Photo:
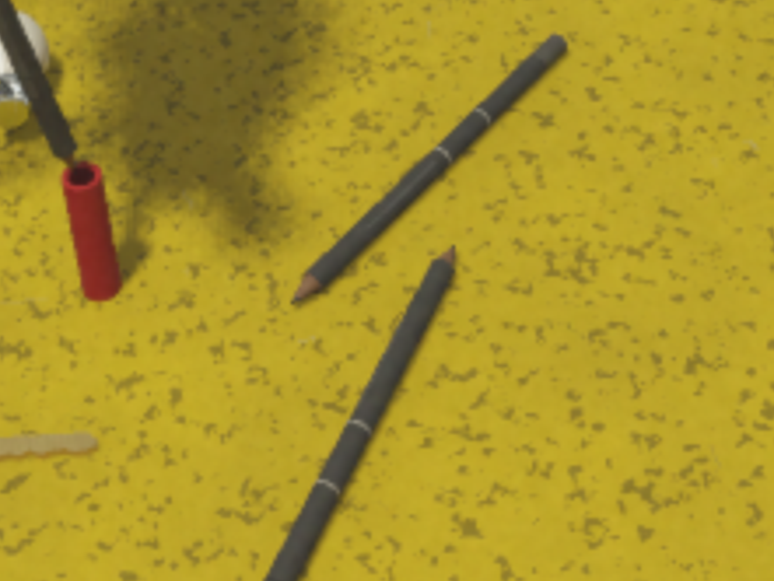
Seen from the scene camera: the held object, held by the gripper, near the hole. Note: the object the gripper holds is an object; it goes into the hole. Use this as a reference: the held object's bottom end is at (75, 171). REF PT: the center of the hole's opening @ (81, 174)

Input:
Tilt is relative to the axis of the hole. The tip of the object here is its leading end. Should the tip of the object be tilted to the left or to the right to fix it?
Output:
The tip should be tilted to the left.

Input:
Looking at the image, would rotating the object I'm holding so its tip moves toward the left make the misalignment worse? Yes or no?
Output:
No

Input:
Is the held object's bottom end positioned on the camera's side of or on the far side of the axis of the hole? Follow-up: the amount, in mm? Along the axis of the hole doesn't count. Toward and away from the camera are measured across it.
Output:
1 mm to the camera's side

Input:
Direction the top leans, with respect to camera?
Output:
Toward the camera.

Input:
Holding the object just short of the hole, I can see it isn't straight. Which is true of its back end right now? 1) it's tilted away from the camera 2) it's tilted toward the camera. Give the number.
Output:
2

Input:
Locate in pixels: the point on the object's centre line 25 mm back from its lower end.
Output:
(48, 114)

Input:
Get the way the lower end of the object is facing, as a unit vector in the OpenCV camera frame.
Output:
[0.27, 0.77, 0.58]

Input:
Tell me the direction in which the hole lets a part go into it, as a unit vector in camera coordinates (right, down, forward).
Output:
[0.11, 0.84, 0.54]

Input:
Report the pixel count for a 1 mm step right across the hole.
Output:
3.3

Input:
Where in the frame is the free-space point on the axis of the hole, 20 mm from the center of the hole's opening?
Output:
(71, 123)

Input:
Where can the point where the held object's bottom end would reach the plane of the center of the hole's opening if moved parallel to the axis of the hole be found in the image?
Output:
(76, 178)

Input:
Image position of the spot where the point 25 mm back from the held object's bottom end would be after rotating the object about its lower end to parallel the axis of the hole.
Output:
(63, 107)
